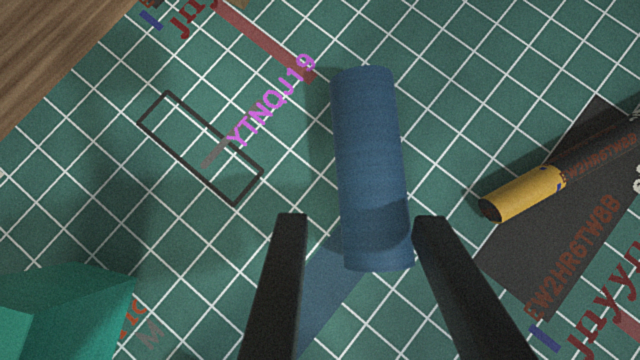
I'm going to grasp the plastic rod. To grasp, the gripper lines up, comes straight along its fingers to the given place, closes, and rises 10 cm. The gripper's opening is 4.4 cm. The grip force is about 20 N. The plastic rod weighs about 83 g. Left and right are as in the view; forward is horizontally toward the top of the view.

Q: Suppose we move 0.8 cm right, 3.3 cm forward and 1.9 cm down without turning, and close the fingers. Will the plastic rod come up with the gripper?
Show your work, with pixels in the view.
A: Open fingertips: (326, 156) and (412, 157)
Their height above the table: 2.1 cm
Way in: clear.
The fingers overlap it by 2.1 cm from their tips.
Width at the pads: 3.4 cm
Once gripped, the pads press on it about 10° from head-on.
Weight: about 83 g
Center of mass: (369, 169)
The pads can hold that.
Answer: Yes
